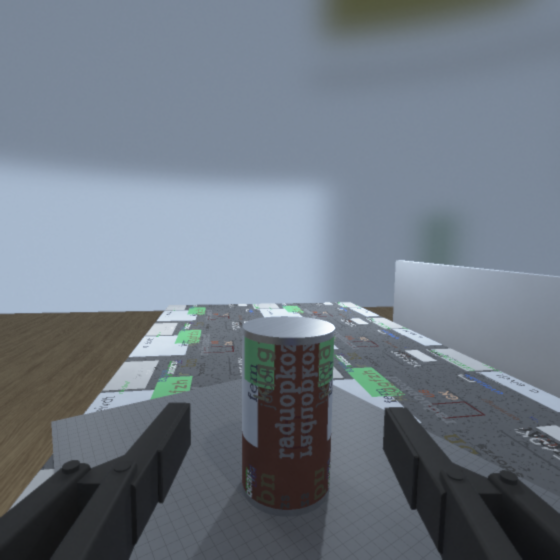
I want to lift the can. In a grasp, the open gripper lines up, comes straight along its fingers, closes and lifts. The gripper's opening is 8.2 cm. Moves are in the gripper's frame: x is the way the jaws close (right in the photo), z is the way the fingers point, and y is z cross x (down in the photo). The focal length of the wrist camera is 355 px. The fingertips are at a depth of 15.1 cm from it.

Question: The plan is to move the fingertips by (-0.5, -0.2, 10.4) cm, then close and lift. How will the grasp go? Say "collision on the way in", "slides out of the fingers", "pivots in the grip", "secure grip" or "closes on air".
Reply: secure grip

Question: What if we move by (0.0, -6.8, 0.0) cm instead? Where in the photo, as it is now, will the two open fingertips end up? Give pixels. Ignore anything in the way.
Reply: (188, 265) and (390, 268)

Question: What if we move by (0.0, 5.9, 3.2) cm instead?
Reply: (208, 498) and (361, 502)

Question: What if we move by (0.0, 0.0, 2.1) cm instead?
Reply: (202, 401) and (371, 405)

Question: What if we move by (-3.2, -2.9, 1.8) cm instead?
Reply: (133, 344) and (307, 347)

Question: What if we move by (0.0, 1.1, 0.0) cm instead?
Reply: (191, 448) and (382, 453)

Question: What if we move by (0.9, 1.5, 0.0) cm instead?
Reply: (212, 457) and (403, 462)

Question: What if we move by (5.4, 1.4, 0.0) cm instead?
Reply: (317, 456) and (510, 461)

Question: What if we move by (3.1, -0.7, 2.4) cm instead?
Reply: (266, 387) and (434, 390)
